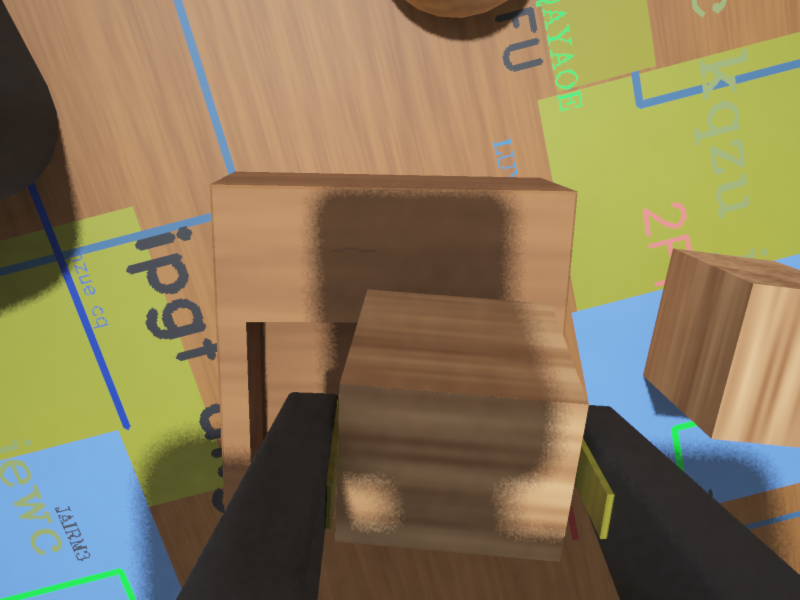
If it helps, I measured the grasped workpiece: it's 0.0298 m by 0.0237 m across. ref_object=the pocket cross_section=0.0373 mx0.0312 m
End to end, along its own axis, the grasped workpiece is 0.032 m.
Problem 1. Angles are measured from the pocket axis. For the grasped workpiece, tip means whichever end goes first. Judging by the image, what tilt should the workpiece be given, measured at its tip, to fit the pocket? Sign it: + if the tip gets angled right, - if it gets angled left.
-8°
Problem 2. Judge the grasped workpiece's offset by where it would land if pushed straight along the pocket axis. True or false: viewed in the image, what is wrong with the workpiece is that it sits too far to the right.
True
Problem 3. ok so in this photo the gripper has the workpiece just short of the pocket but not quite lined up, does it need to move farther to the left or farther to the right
farther to the left
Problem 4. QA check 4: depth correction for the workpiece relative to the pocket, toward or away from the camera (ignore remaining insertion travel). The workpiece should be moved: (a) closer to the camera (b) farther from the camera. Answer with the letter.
b
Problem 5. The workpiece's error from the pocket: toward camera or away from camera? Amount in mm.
Toward camera, 8.9 mm.
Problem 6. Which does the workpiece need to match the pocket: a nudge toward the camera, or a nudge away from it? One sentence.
It needs a nudge away from the camera.
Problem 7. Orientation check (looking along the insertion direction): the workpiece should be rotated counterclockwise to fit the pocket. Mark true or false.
True
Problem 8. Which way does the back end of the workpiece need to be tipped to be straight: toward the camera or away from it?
The back end needs to be tipped toward the camera.
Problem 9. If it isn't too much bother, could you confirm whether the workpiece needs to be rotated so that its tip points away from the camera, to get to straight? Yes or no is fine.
Yes
